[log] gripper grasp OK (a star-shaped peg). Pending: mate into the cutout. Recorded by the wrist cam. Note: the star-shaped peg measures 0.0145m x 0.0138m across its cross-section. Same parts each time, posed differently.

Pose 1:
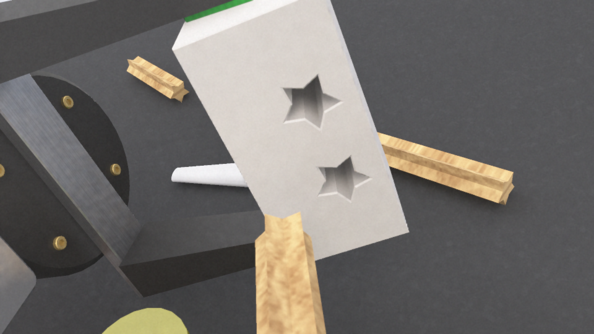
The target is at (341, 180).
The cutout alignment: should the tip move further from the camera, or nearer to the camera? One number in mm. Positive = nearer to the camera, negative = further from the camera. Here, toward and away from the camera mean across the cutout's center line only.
3

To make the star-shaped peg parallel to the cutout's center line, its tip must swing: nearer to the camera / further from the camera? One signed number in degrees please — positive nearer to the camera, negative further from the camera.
1

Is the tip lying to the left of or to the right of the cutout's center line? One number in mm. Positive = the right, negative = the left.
-17

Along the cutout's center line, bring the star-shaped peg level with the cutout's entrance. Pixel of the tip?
(282, 194)

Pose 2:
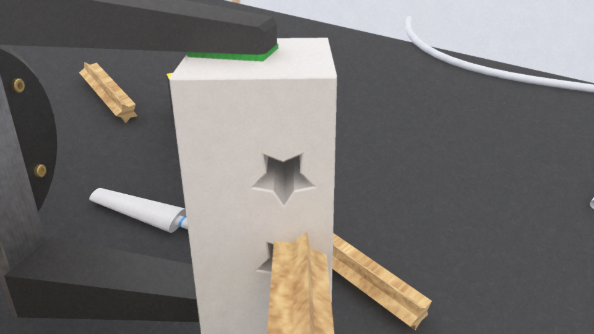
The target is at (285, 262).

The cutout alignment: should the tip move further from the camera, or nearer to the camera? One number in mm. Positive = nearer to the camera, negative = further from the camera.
-3

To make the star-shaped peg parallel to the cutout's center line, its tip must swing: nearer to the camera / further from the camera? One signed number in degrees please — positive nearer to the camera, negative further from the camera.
4

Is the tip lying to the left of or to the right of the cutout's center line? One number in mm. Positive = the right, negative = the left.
3

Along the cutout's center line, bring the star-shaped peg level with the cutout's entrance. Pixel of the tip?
(297, 254)

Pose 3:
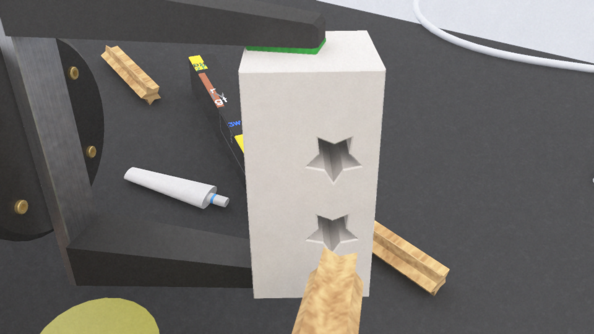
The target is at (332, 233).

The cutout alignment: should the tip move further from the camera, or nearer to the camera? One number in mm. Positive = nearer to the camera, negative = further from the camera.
-3

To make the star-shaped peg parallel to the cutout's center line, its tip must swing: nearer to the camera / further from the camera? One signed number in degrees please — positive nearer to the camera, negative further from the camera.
12

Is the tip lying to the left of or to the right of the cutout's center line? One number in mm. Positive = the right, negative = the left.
0

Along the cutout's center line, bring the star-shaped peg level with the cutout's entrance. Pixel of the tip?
(332, 225)
